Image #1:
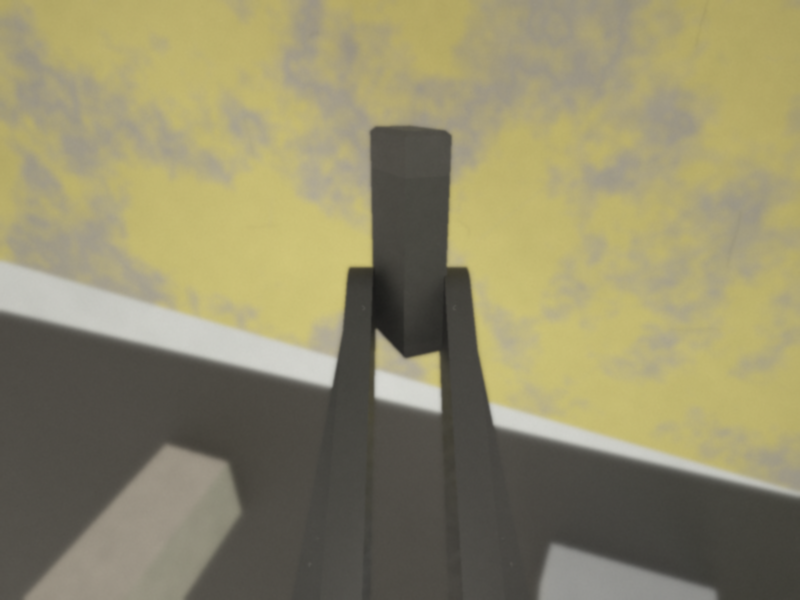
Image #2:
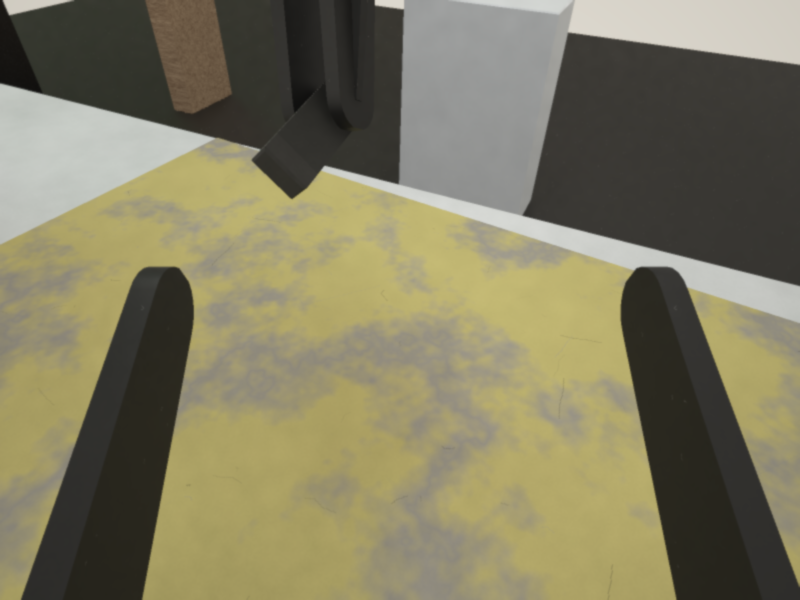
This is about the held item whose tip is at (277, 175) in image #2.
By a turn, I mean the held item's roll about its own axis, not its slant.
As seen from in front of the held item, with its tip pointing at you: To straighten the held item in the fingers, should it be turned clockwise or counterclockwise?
Clockwise
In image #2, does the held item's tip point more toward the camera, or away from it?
Toward
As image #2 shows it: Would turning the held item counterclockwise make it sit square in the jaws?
No
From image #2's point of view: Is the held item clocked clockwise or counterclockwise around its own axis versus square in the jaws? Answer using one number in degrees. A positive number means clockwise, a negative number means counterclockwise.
-24
